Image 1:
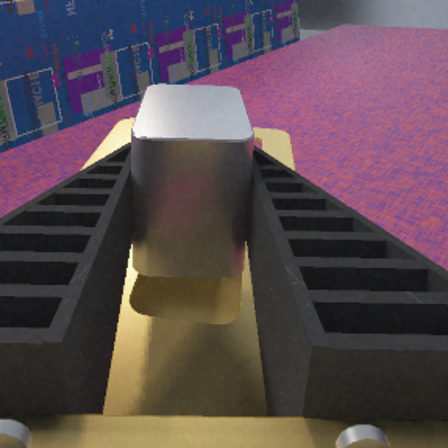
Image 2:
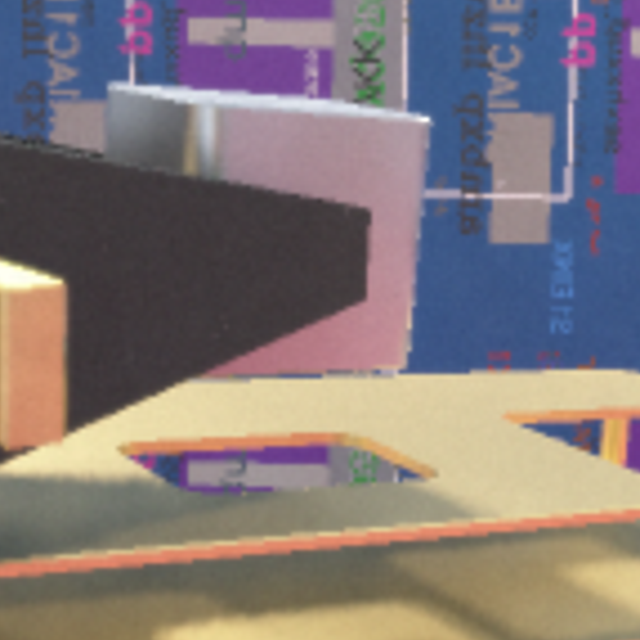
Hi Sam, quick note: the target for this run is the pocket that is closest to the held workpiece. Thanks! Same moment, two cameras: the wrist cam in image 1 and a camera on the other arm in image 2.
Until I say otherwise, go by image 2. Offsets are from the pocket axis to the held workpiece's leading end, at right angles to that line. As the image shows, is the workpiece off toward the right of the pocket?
No
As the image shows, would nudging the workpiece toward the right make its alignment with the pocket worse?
No
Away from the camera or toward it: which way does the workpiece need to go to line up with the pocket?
away
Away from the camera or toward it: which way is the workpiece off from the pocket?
toward
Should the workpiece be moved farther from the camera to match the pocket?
Yes
